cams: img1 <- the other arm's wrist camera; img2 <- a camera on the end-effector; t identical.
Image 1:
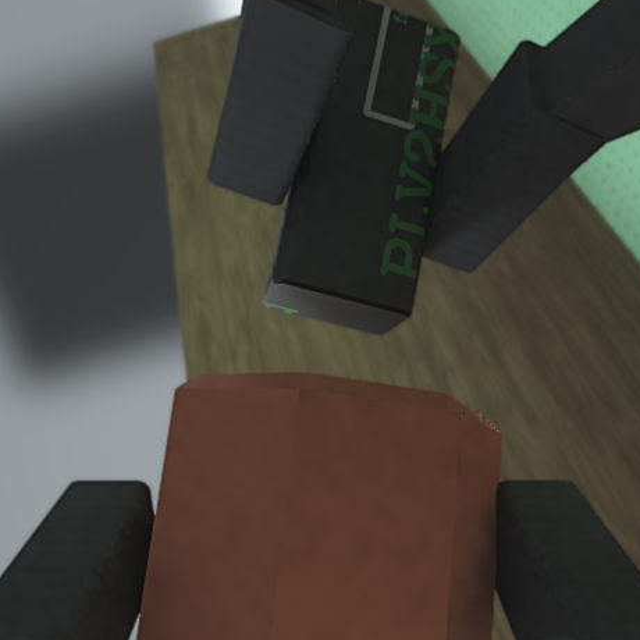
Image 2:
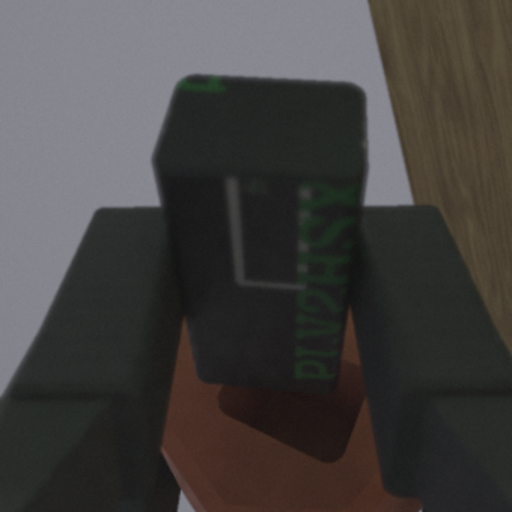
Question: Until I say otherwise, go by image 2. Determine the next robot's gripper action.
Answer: Tilt the held item's tail end 4° to the left and 3° further from the camera, pivoting on its tip. Twist it 21° clockwise, as seen from its tail end. Shift the held item 2.2 mm to the right and 1.5 mm nearer to the camera. Then push it straight in.
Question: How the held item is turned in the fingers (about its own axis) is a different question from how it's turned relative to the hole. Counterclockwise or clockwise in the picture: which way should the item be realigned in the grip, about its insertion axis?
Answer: counterclockwise
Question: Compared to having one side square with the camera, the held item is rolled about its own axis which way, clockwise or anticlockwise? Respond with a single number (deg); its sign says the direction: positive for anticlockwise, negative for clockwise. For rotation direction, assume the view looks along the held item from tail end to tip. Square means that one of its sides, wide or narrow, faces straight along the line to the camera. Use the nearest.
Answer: -7
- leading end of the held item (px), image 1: [333, 311]
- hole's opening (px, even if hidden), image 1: [343, 400]
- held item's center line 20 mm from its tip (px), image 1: [359, 185]
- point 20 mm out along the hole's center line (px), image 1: [357, 265]
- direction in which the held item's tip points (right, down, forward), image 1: [-0.19, 0.97, -0.16]
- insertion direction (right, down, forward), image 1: [-0.11, 0.98, -0.17]
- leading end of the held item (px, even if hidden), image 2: [270, 341]
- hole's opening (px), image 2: [293, 389]
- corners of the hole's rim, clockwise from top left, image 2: [256, 323], [374, 371], [338, 470], [210, 407]
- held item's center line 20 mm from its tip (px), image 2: [268, 262]
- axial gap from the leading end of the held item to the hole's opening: 12.8 mm
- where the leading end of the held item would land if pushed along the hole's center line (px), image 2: [278, 382]
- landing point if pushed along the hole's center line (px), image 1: [324, 399]
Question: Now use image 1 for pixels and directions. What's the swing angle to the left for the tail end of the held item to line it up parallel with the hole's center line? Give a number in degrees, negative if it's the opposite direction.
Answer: 5
